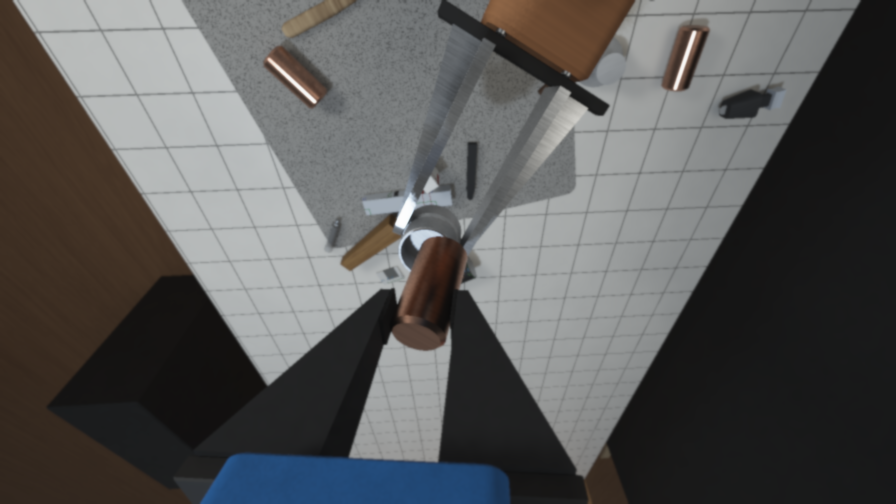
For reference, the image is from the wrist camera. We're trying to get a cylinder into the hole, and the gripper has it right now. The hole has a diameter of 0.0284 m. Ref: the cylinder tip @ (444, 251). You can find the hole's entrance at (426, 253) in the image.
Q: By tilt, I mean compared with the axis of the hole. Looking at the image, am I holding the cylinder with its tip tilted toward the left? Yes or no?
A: No
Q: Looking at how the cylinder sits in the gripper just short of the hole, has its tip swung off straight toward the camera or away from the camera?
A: Its tip has swung 17° toward the camera.
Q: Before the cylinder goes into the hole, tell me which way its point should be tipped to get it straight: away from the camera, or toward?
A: Away
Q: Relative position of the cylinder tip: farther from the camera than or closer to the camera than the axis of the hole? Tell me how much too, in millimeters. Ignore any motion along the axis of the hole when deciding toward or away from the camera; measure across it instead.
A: Closer, 8.5 mm
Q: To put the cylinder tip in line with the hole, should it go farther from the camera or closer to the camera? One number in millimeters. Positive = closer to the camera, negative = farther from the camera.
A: -8.5
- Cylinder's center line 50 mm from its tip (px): (416, 337)
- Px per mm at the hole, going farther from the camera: 1.6
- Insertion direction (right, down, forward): [0.07, -0.50, 0.87]
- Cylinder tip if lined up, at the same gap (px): (424, 261)
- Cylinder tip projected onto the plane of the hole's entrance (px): (445, 244)
